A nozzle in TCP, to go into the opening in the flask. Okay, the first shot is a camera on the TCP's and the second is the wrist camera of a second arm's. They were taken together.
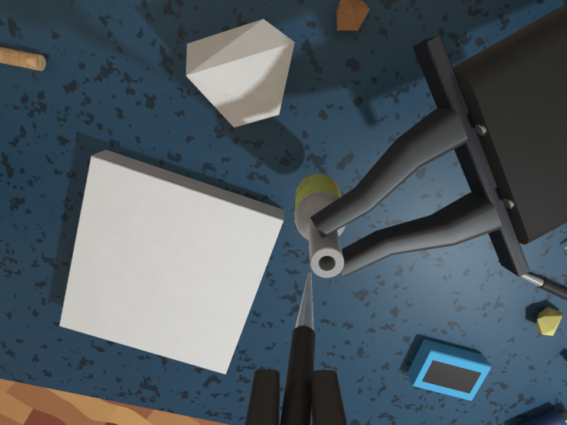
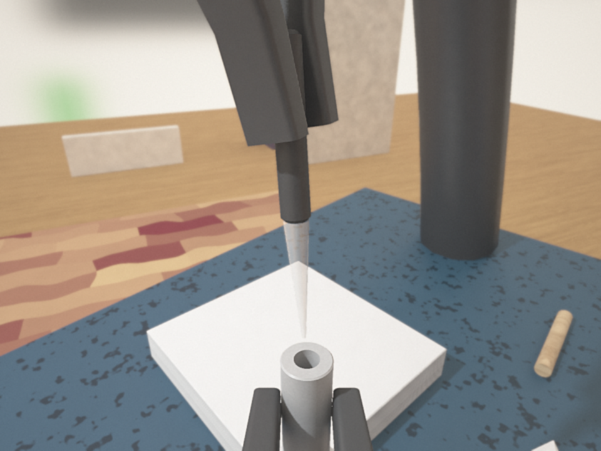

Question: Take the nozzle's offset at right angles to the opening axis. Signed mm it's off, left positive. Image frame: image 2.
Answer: 0.8 mm

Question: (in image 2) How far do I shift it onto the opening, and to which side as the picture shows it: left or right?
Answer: 0.8 mm to the right

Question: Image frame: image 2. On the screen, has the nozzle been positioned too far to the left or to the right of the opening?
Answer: It has been positioned too far to the left.

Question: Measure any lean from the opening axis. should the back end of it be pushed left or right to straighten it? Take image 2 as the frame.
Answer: right

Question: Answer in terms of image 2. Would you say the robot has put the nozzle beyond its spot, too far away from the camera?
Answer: Yes

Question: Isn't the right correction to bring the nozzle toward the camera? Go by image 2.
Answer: Yes

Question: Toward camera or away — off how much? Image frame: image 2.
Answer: 8.1 mm away from the camera.

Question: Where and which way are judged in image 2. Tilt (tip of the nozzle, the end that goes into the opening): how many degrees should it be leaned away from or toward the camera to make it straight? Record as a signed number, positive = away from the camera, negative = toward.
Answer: 7°

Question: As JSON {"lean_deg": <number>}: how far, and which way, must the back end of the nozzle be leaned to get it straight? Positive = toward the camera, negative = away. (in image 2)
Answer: {"lean_deg": 7}

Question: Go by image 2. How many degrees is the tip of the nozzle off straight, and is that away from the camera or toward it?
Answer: 7°, toward the camera
